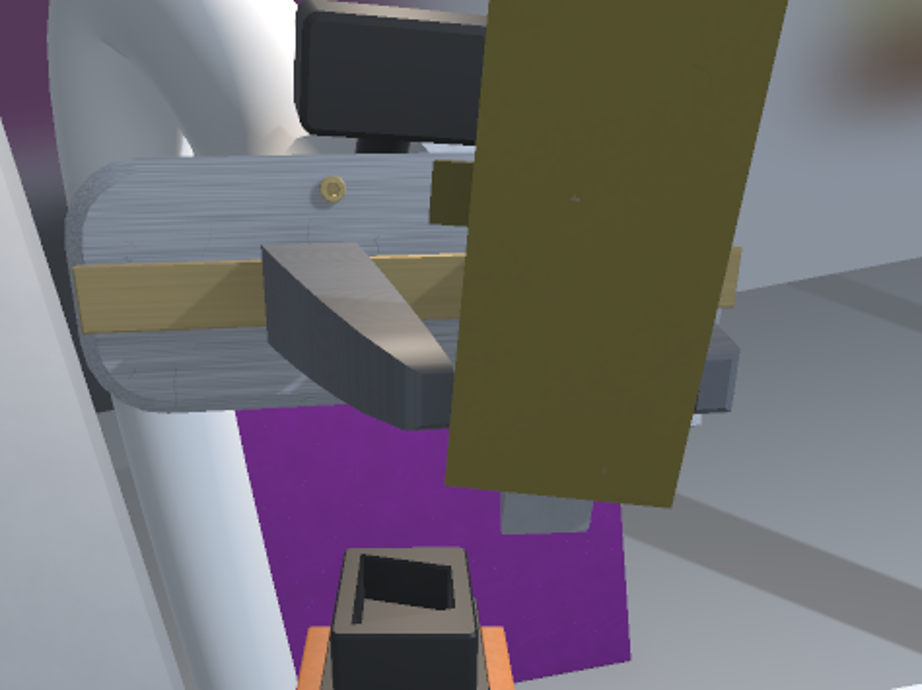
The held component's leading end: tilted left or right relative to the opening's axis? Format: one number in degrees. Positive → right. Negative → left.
-4.7
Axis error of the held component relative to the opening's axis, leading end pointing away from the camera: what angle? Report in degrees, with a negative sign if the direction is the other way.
2.2
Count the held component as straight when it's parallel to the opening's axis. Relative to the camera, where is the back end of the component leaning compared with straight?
Toward the camera
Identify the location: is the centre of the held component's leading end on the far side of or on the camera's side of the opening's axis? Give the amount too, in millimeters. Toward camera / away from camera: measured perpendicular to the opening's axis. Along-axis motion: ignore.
camera's side, 2.9 mm
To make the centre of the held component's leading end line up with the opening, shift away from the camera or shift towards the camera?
away
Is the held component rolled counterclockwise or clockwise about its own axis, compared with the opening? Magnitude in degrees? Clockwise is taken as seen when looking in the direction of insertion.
clockwise, 5.1 degrees
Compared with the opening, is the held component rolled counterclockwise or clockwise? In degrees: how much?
clockwise, 5.1 degrees
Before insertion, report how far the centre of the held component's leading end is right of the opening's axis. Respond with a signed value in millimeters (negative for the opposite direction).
16.4
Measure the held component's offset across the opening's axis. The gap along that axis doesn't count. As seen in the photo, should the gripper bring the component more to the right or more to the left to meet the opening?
It should bring it more to the left.
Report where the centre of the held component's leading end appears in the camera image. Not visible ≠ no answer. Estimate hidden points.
(541, 510)
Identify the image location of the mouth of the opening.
(404, 586)
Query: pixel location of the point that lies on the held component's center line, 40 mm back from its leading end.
(599, 134)
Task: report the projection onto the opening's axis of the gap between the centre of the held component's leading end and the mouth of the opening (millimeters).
11.9 mm
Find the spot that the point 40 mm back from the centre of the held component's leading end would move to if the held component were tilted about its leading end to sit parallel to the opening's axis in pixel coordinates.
(563, 133)
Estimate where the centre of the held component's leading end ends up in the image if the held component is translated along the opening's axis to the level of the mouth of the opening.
(536, 600)
